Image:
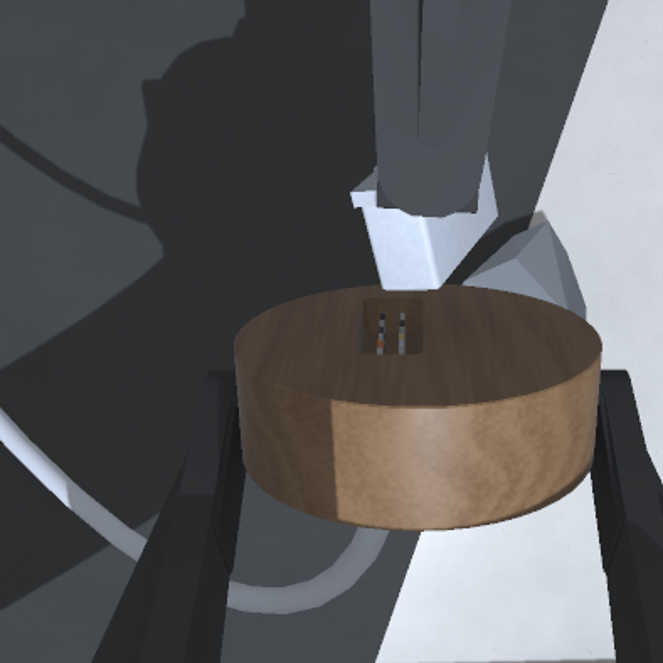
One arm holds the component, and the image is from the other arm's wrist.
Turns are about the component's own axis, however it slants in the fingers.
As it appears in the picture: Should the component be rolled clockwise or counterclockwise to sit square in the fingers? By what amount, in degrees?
counterclockwise, 25°
